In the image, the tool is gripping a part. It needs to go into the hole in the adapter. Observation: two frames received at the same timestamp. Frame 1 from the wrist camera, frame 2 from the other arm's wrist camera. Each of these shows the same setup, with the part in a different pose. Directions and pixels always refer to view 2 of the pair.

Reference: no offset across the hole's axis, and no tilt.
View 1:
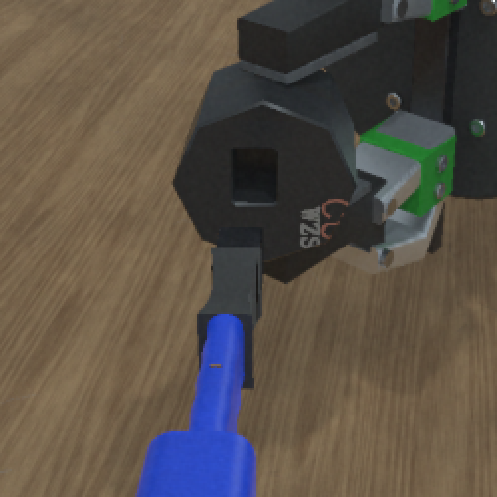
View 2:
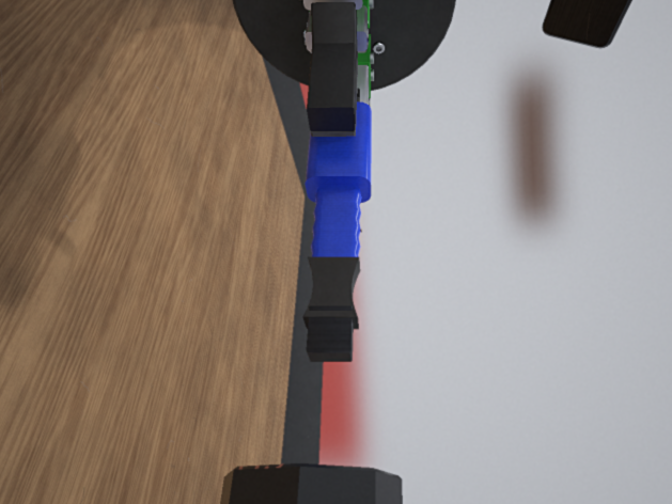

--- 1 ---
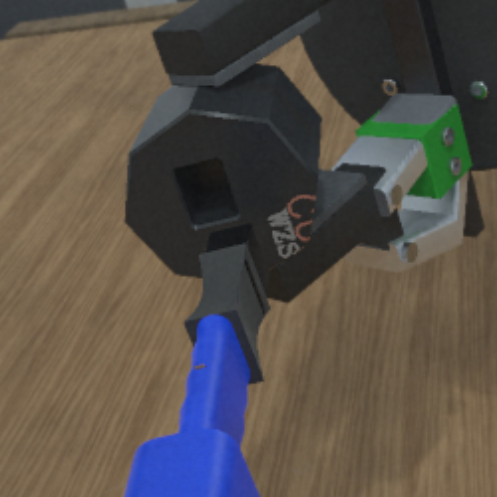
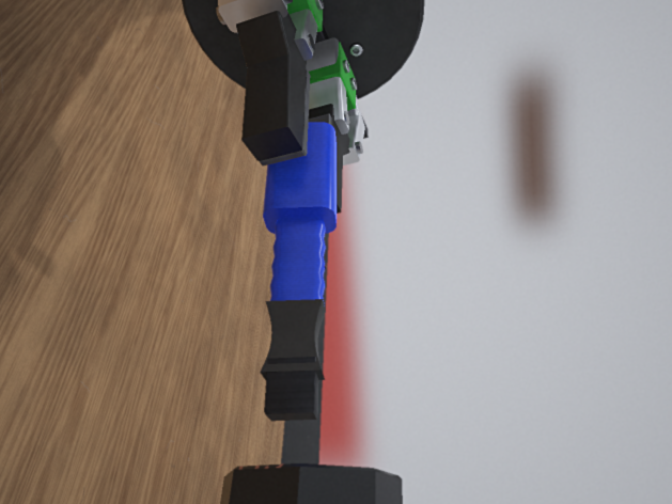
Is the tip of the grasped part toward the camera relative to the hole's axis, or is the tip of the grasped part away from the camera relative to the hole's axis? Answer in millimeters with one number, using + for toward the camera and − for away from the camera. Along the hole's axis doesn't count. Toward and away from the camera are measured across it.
4.4

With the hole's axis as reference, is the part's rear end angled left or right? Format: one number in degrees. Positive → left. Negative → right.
3

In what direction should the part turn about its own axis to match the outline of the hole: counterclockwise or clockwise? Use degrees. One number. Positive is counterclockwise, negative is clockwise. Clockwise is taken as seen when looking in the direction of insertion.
0

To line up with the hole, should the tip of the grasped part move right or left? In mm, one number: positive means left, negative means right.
-7.4

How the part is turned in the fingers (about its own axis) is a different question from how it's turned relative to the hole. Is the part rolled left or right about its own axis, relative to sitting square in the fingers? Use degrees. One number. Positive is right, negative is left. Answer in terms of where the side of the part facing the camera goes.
17
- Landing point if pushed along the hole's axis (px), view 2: (286, 472)
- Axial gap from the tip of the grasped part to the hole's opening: 10.6 mm

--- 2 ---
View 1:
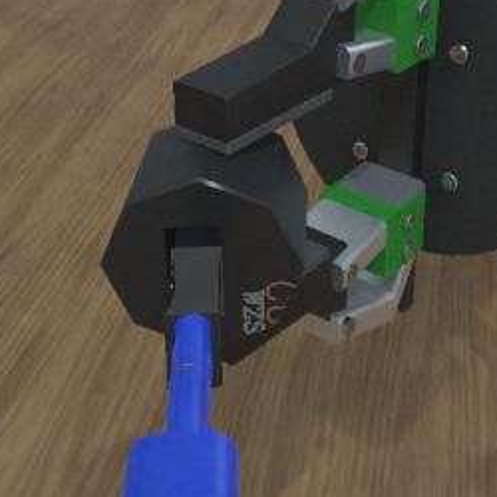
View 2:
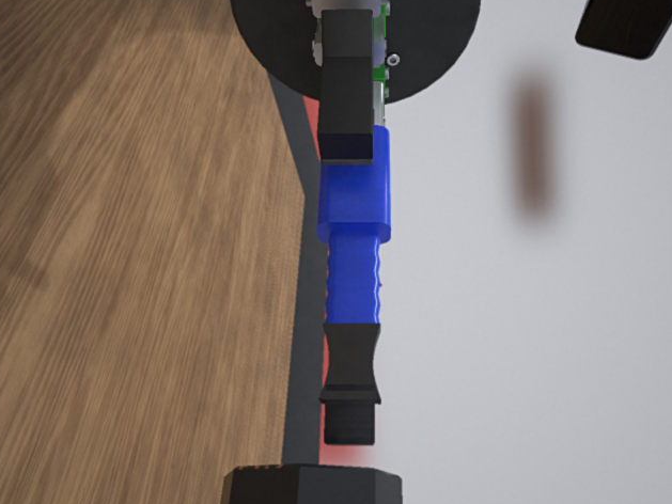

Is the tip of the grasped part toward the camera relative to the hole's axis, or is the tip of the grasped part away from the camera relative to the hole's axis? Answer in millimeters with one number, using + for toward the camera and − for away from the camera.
3.1

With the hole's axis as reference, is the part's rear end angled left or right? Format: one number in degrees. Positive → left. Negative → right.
1

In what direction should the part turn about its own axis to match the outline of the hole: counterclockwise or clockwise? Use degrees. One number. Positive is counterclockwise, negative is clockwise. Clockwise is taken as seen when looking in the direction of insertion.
0

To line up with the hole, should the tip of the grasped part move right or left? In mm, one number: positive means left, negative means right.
5.2

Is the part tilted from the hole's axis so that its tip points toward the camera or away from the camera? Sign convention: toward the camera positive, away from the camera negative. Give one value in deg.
-6

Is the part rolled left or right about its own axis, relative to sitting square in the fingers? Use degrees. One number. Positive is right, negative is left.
0
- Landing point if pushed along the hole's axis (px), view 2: (348, 474)
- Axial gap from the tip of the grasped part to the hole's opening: 5.7 mm
